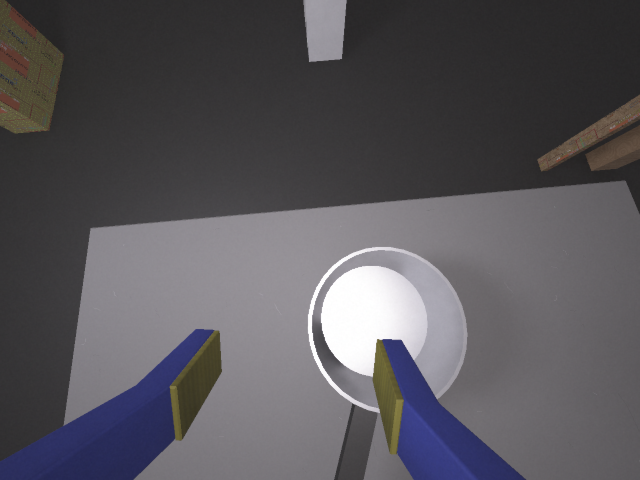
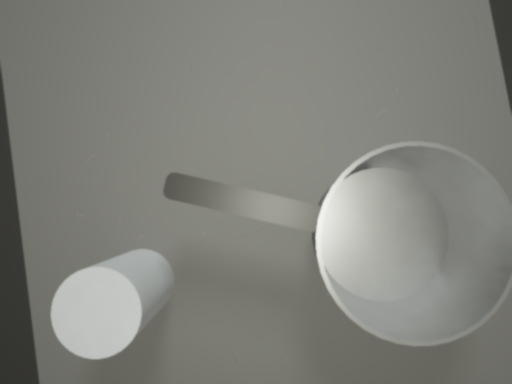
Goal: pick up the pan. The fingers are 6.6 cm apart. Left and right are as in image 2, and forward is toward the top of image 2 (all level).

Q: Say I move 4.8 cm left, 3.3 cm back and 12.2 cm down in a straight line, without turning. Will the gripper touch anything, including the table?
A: No
